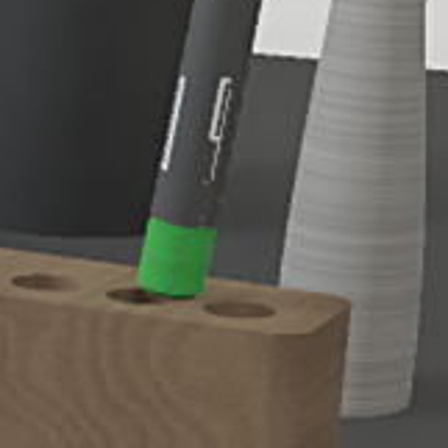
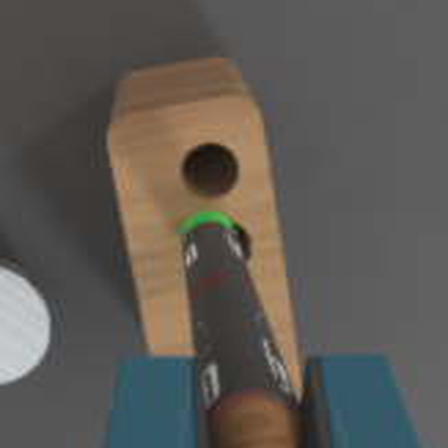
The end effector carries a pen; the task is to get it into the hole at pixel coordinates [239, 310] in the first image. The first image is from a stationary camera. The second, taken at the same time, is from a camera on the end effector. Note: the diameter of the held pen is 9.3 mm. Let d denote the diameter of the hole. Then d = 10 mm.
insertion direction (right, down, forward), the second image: [0.00, -0.32, 0.95]
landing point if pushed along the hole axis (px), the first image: (168,295)
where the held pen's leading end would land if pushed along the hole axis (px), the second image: (207,234)
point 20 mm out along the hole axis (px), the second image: (217,203)
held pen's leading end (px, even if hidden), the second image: (207,235)
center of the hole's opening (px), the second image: (210,171)
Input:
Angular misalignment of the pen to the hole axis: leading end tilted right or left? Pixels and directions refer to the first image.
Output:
left
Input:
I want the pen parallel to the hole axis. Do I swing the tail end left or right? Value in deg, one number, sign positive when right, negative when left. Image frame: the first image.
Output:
-5.7
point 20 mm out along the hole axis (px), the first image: (254,163)
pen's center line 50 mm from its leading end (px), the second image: (226,315)
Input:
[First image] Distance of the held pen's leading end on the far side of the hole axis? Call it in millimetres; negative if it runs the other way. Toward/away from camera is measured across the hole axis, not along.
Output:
5.8
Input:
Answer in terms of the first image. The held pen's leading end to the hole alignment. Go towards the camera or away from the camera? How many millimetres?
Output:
towards, 5.8 mm
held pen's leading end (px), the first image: (169,291)
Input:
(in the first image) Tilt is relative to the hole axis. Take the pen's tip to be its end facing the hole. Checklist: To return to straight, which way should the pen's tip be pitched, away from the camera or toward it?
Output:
The tip should be pitched 3.0° toward the camera.
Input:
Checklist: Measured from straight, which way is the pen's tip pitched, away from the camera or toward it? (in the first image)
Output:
The tip is pitched 3.0° away from the camera.
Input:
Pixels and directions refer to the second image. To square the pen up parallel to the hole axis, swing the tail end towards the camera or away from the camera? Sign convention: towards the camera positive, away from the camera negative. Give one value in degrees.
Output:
-6.3
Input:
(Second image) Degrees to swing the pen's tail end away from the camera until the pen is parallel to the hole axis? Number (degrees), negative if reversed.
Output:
6.3
